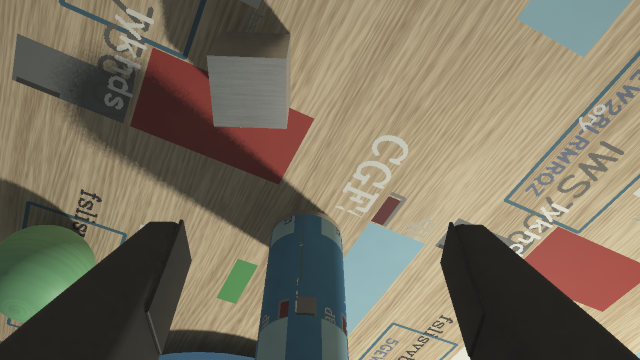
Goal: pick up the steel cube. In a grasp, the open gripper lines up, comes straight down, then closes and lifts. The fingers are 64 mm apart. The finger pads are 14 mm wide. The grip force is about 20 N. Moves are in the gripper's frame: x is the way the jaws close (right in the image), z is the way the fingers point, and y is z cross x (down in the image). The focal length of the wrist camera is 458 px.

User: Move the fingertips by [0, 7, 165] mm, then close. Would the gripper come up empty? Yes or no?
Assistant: Yes

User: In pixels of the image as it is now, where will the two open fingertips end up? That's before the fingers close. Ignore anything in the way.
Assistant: [260, 46] and [376, 47]

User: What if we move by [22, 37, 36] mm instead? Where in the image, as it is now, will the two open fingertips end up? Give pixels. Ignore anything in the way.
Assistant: [287, 250] and [465, 251]

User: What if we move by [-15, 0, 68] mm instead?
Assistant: [189, 114] and [362, 116]

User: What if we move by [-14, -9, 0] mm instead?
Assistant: [123, 212] and [392, 215]

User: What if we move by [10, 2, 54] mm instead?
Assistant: [255, 138] and [438, 140]

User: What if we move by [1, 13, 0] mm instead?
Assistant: [201, 278] and [441, 280]

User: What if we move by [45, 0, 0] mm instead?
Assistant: [366, 242] and [621, 244]

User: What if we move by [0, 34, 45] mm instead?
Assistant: [230, 227] and [402, 229]
